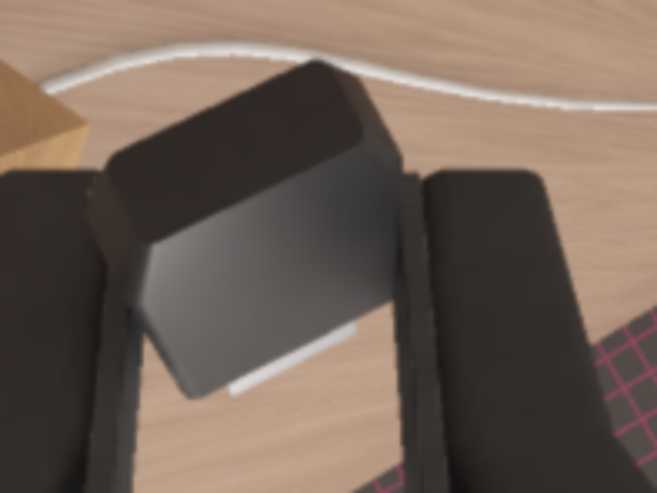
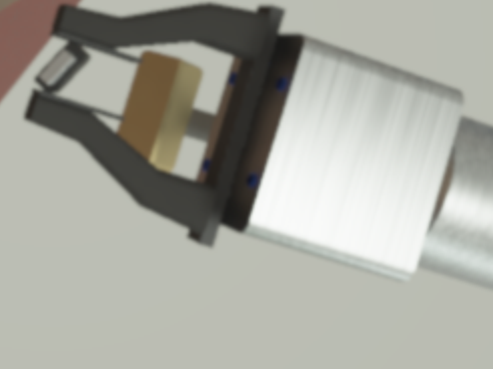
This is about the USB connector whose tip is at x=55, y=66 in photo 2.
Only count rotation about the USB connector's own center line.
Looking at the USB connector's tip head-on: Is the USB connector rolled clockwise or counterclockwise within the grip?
clockwise
